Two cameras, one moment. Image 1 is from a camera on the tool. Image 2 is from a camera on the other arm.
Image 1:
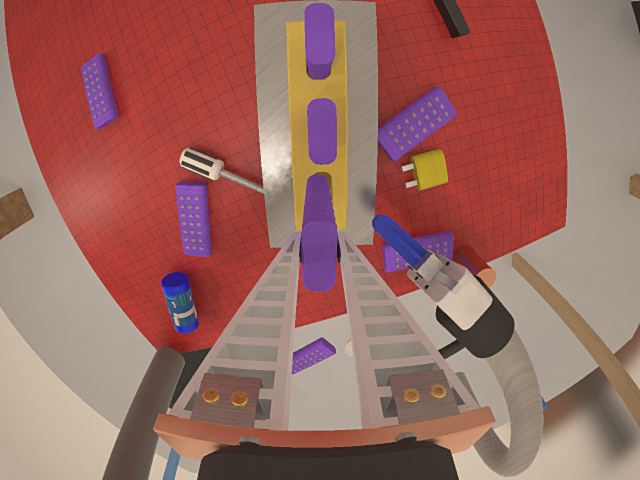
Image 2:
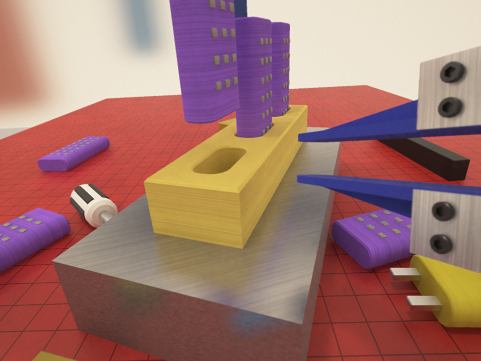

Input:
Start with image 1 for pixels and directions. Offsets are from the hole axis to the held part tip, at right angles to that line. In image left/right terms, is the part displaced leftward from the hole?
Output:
Yes
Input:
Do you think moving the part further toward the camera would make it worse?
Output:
Yes
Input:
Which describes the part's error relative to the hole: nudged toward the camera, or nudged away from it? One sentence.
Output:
It's nudged toward the camera.
